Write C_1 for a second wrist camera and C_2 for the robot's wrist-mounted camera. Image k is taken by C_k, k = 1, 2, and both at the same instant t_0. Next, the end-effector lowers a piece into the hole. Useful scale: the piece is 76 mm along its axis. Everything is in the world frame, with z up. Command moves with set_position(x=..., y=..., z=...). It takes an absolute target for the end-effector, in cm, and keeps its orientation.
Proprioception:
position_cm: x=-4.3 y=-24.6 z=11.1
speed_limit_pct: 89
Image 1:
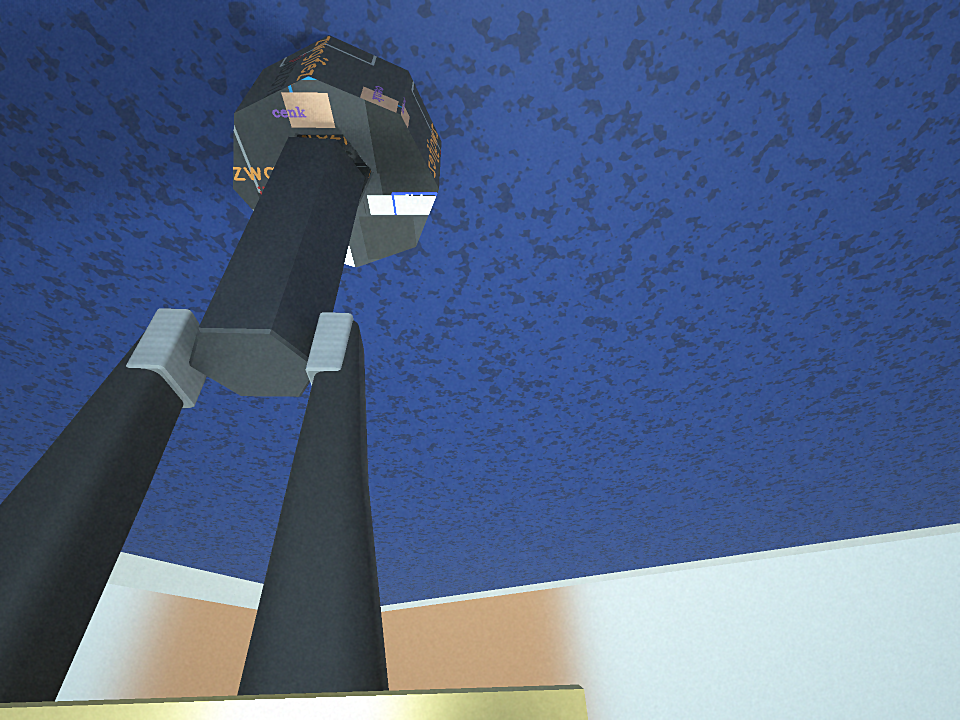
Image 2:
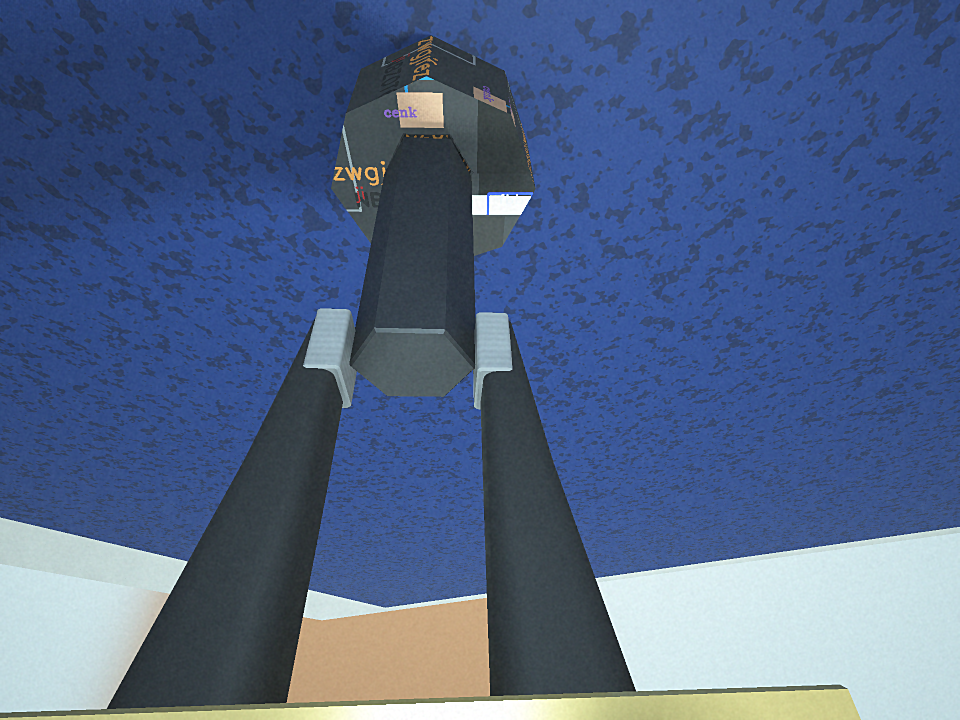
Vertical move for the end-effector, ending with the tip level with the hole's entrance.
set_position(x=-4.3, y=-24.6, z=10.1)
